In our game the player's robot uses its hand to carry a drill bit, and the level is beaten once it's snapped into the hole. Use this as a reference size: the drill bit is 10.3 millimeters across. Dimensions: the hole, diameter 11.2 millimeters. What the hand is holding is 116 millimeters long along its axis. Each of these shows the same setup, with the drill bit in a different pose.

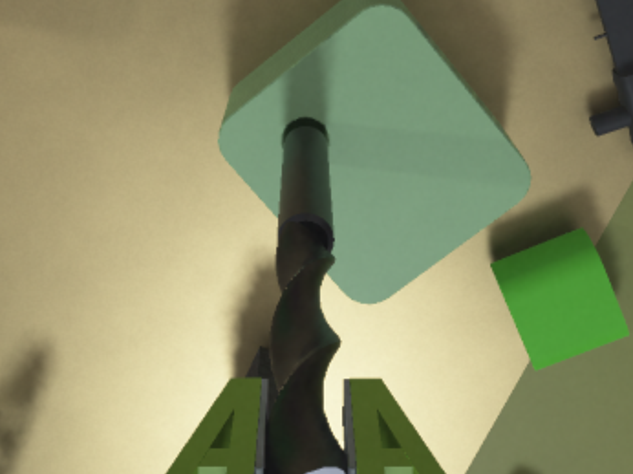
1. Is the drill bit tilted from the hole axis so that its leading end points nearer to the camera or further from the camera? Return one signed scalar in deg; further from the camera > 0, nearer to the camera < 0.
0
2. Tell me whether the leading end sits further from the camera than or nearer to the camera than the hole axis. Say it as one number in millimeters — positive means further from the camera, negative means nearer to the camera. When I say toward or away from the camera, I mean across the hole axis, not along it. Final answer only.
0.0
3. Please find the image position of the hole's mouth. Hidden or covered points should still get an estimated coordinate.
(305, 140)
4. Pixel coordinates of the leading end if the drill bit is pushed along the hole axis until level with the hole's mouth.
(305, 140)
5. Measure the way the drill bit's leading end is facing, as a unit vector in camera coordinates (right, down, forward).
[0.00, -0.23, 0.97]

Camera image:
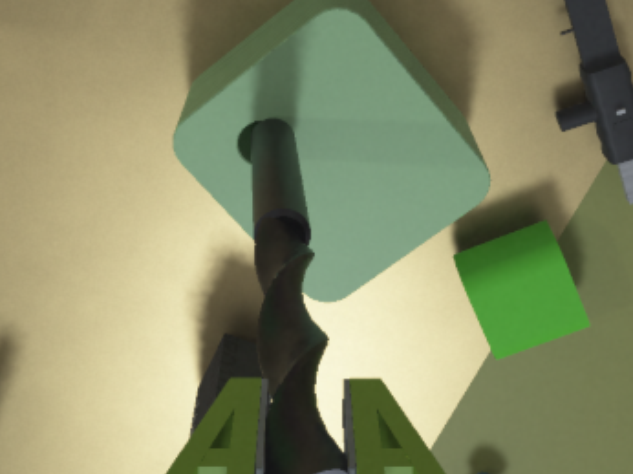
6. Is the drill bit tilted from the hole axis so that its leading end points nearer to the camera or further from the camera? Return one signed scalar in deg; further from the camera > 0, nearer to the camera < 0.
4
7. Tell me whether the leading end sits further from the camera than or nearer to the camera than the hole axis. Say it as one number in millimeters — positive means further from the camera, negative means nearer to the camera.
-2.1
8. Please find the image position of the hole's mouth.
(261, 143)
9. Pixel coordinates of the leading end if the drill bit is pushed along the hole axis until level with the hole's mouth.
(272, 136)
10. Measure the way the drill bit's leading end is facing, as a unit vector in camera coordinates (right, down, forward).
[-0.07, -0.25, 0.97]

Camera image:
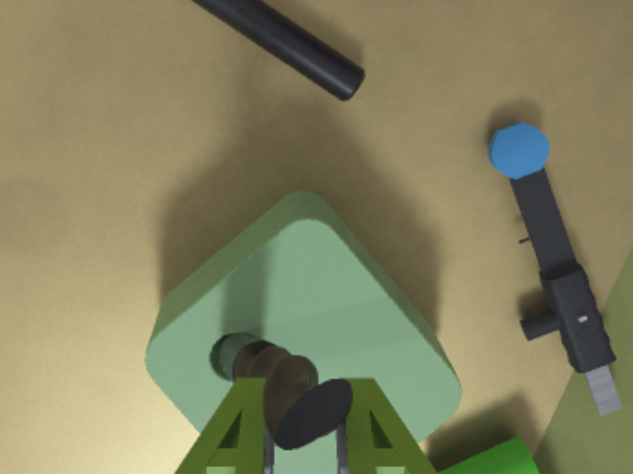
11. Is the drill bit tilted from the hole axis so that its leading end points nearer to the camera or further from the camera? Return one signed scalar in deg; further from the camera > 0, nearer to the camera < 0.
19
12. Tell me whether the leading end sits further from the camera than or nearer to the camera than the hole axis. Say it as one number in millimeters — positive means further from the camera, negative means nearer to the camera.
-1.9
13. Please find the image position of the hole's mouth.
(234, 357)
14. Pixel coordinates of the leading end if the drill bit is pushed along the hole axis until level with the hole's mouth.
(241, 349)
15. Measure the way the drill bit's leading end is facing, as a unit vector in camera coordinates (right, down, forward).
[-0.14, 0.26, 0.96]

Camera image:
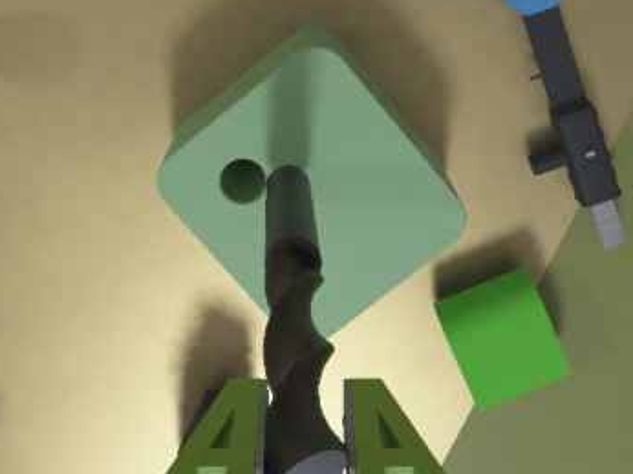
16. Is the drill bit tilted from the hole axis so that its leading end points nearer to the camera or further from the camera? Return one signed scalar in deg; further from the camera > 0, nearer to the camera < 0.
3
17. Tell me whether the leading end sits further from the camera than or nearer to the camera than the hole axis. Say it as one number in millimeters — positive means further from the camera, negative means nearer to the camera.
-1.6
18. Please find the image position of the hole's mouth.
(243, 181)
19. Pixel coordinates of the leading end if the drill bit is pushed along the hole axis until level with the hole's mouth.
(288, 178)
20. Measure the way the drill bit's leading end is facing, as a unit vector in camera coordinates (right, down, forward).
[-0.04, -0.13, 0.99]

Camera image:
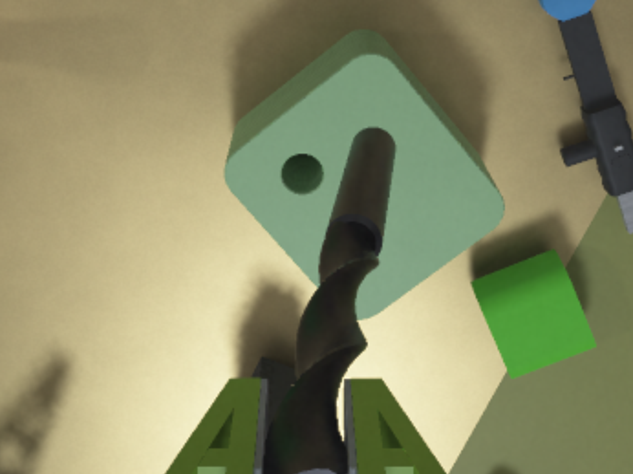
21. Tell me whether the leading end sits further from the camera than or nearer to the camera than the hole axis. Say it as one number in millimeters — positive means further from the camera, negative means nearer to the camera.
-15.2
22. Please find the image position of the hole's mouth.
(302, 173)
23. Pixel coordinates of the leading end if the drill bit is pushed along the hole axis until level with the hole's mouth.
(366, 112)
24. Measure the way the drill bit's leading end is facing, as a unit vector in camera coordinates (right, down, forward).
[0.14, -0.23, 0.96]

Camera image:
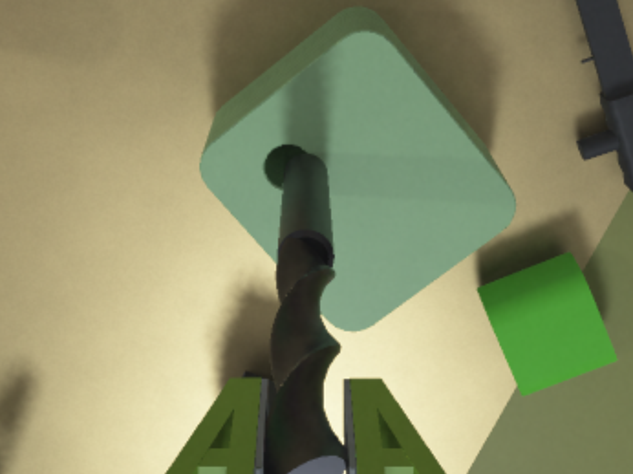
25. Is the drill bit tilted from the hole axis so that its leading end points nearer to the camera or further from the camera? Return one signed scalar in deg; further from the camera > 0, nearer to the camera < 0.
4
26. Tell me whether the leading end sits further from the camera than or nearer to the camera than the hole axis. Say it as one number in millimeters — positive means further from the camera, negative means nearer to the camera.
1.2
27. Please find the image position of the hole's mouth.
(288, 167)
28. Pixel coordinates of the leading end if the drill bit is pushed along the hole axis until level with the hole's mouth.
(305, 172)
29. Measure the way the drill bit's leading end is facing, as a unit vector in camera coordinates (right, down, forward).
[0.00, -0.16, 0.99]
